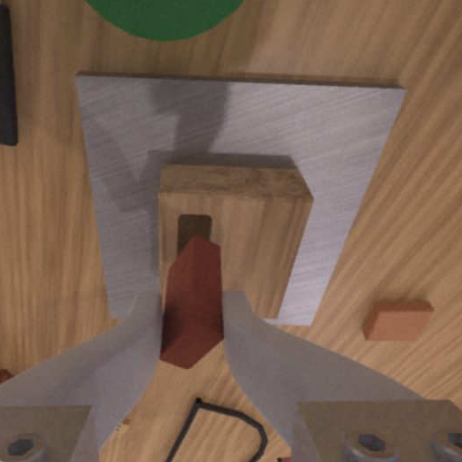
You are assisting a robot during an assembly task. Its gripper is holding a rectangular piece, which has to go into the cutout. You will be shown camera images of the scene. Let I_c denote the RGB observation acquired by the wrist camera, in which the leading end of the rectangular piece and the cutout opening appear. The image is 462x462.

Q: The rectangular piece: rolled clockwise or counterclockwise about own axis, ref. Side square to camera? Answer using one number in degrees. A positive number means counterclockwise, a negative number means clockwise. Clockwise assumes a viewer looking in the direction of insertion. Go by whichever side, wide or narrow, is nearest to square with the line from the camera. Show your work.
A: Across its tip, its midline runs from (180, 252) to (206, 265)
Square to the camera, that would run from (178, 258) to (209, 259)
So it's rolled about 29° clockwise
Final answer: -29
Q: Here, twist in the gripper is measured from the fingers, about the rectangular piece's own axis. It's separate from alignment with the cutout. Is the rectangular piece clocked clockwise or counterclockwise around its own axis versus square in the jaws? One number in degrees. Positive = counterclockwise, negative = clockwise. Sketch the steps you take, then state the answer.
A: Across its tip, its midline runs from (180, 252) to (206, 265)
Square in the fingers, that would run from (178, 259) to (209, 259)
So it's rolled about 32° clockwise
Final answer: -32
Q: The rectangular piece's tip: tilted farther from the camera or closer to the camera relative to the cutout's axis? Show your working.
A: If it were straight, the rectangular piece would be seen about 38° from end-on
It's seen about 40° from end-on
Its tail end leans 40 - 38 = 2° farther from the camera, so its tip points closer to the camera
Final answer: Closer
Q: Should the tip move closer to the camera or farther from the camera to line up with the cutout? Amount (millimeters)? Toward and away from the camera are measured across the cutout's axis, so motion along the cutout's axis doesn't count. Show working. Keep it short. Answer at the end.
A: Tip at (193, 259), cutout at (193, 240)
Gap along the axis ≈ 4.5 mm
Pushed straight in, it lands at (193, 250)
Its miss has a component of 10.7 px farther from the camera
Scale that way ≈ 2.6 px/mm
Offset = 10.7 / 2.6 = 4.1 mm
Final answer: Closer, 4.1 mm
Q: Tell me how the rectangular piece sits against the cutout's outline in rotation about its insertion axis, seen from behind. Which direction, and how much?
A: Clockwise, 28 degrees
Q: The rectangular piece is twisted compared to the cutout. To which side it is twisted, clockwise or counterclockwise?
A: Clockwise
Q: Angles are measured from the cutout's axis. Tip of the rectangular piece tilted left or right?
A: Right
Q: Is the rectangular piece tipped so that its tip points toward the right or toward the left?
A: Its tip points toward the right.
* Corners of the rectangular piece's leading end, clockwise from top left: (195, 232), (222, 246), (192, 282), (166, 270)
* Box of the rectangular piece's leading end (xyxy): [166, 232, 222, 282]
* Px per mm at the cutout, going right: 3.2
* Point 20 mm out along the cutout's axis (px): (194, 282)
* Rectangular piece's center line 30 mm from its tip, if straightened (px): (194, 333)
